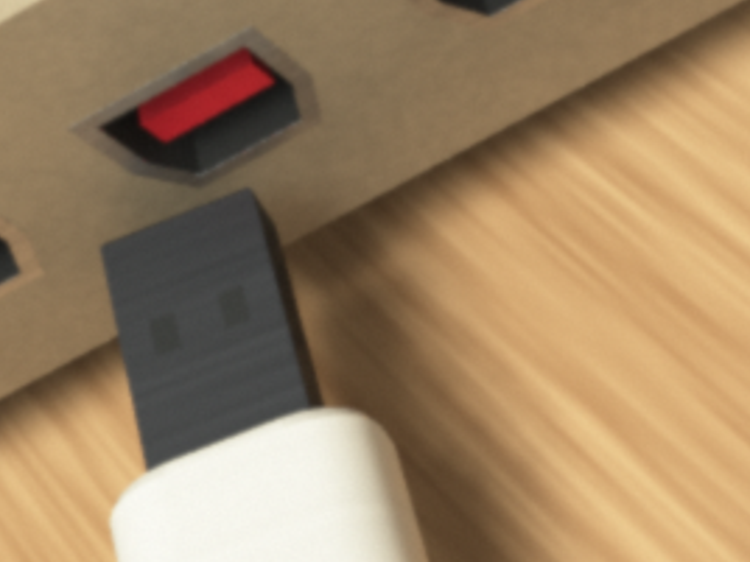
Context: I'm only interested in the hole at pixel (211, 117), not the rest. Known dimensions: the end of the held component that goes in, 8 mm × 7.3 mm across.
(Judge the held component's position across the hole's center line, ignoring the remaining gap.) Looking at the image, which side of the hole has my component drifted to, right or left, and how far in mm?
Left, 2.1 mm

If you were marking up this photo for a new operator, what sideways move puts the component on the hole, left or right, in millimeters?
Right, 2.1 mm

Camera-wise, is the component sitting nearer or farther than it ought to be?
farther

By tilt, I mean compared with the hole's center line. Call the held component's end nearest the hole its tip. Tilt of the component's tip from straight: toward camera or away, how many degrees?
Toward, 2°

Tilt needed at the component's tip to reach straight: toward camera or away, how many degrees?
Away, 2°

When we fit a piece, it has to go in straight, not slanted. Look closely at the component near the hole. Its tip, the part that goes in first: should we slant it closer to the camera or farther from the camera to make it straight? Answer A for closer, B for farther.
B

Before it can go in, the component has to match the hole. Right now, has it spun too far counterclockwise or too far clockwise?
clockwise
